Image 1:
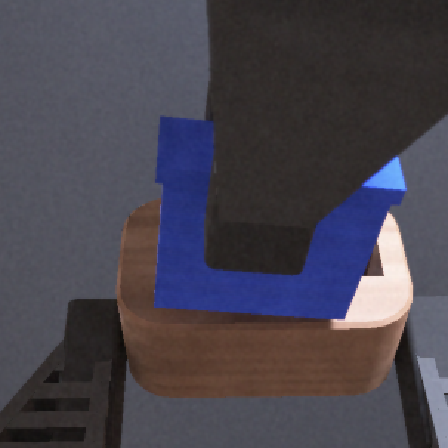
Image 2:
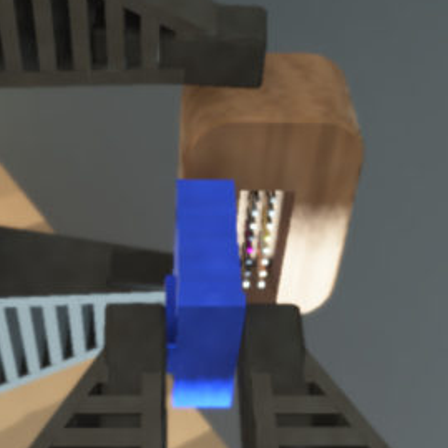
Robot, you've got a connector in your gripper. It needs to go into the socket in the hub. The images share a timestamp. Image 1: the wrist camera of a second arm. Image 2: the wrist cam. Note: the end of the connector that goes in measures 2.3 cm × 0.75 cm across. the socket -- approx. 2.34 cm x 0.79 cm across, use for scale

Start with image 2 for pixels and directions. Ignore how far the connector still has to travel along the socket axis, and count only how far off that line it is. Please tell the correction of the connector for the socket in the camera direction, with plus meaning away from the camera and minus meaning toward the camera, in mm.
+8 mm
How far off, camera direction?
8 mm too close to the camera.
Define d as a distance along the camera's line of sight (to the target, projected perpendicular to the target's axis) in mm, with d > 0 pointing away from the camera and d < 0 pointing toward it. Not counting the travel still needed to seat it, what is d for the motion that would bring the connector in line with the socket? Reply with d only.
8
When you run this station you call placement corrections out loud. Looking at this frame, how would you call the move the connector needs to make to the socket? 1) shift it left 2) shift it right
2
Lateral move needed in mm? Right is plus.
8 mm
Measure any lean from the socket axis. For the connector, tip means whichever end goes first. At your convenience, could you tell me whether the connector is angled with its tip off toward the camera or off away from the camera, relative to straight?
Toward
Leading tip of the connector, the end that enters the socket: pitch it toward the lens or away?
Away
